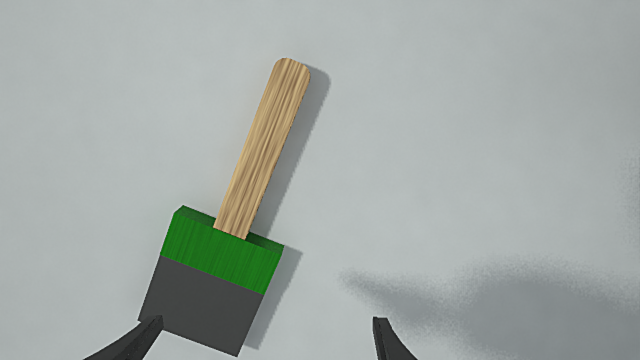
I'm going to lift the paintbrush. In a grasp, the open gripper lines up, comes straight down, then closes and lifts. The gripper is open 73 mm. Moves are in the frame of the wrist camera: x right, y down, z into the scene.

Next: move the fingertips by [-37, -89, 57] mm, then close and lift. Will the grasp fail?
Yes.

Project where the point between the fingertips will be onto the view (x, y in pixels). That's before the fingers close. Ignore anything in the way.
[208, 100]

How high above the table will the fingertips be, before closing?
8 mm

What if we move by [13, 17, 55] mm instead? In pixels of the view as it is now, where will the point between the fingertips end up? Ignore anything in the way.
[308, 313]

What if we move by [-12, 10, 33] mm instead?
[250, 315]

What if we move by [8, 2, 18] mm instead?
[293, 310]

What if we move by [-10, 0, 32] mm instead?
[254, 293]
